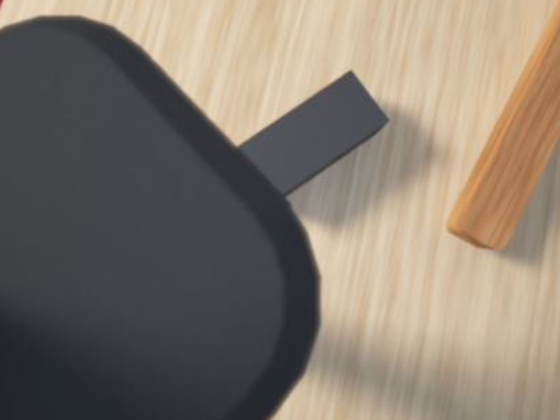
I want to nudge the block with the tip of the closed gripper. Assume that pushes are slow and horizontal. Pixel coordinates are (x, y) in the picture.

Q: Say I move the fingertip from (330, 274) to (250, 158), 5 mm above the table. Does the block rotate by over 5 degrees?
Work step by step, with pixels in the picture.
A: In the picture, it goes mostly up.
The center of mass is at (309, 141).
The push's line passes left of the center of mass.
Pushing up, left of the center of mass, turns it clockwise.
Answer: Yes.
